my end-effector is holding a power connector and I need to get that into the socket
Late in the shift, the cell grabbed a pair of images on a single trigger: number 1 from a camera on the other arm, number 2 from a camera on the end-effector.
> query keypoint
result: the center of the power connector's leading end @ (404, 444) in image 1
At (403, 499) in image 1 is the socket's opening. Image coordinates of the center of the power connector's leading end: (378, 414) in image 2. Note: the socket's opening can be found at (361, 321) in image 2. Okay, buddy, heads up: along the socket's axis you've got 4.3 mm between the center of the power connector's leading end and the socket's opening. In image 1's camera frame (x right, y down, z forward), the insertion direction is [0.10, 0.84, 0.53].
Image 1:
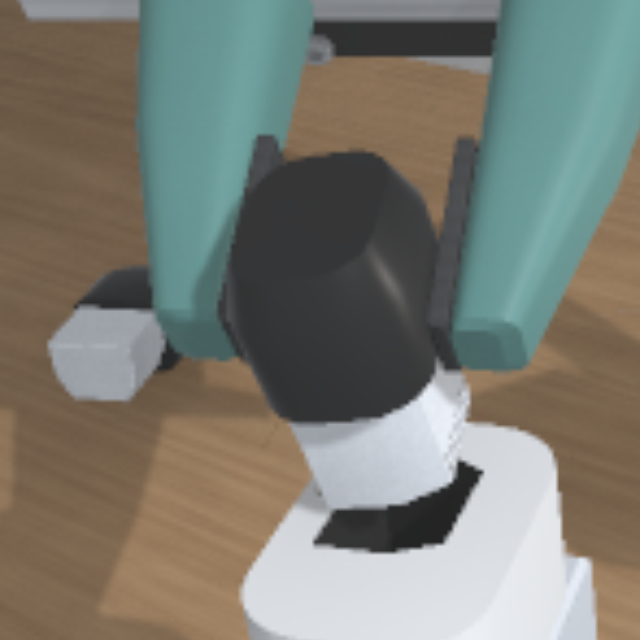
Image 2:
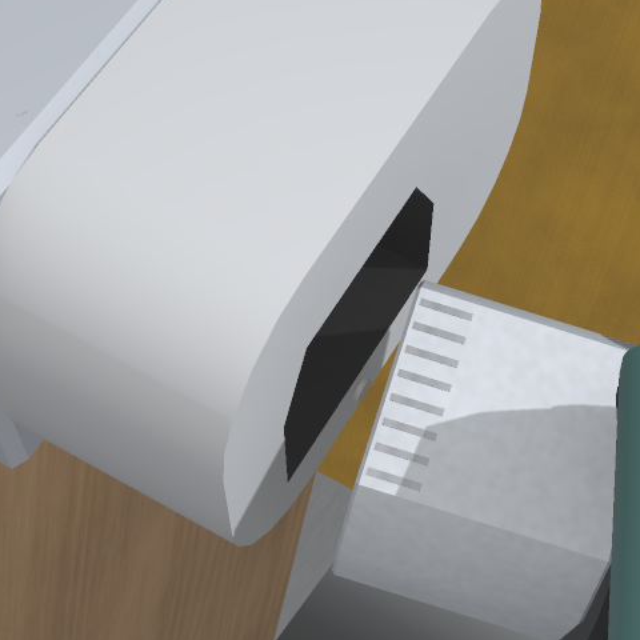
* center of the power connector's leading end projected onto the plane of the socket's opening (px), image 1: (408, 474)
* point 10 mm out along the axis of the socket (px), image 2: (489, 386)
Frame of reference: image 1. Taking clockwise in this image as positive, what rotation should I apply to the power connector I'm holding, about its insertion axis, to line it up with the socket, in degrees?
+7°
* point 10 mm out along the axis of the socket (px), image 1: (393, 428)
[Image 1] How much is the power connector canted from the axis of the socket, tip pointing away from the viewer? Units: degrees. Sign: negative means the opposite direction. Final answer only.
10
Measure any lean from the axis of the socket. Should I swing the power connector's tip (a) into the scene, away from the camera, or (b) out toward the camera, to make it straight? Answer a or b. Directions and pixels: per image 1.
b
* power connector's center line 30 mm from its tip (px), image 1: (325, 252)
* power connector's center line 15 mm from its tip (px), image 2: (590, 480)
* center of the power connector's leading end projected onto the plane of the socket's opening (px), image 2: (324, 386)
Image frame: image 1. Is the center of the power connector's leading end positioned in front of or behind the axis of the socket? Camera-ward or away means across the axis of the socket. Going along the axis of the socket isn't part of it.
behind
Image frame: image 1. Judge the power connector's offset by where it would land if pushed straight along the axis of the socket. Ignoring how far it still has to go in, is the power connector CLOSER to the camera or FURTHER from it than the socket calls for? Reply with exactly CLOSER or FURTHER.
FURTHER
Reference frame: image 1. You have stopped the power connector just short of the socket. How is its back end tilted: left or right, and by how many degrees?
Left, 10°
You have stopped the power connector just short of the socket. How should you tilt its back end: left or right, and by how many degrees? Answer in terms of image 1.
Right, 10°
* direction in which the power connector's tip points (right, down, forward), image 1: [0.25, 0.70, 0.67]
